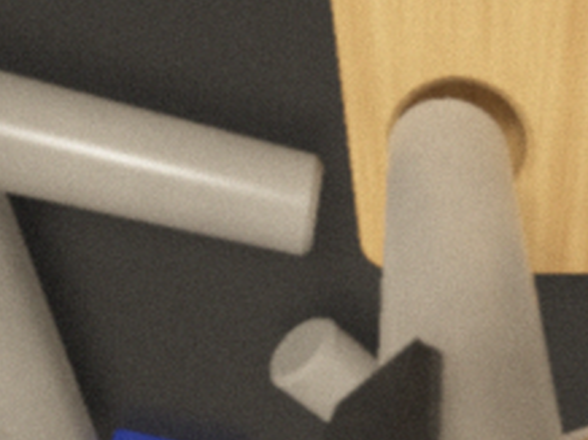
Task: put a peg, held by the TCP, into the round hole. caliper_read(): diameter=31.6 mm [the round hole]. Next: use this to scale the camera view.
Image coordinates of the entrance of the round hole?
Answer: (462, 150)

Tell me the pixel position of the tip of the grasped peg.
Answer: (449, 154)

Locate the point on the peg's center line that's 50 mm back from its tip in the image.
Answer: (459, 284)

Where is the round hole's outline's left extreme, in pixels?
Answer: (394, 150)

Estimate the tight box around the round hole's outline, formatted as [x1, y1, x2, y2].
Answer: [394, 85, 527, 208]

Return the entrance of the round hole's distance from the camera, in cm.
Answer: 19.9 cm

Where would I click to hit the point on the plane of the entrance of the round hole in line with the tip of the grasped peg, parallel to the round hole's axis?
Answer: (448, 136)

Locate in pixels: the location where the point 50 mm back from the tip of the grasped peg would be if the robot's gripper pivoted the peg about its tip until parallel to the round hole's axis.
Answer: (456, 291)

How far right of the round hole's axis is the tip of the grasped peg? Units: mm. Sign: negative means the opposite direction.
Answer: -3.1

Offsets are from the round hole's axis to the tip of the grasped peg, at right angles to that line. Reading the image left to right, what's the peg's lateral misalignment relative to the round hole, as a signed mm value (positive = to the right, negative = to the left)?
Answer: -3.1 mm

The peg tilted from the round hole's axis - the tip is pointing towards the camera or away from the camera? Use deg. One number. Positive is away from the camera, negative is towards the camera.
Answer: +1.8

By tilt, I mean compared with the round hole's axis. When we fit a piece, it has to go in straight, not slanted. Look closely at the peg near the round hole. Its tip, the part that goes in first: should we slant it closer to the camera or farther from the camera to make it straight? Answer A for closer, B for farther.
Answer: A

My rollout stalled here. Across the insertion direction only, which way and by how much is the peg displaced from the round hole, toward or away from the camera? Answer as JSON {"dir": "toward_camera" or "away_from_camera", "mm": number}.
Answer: {"dir": "toward_camera", "mm": 3.7}
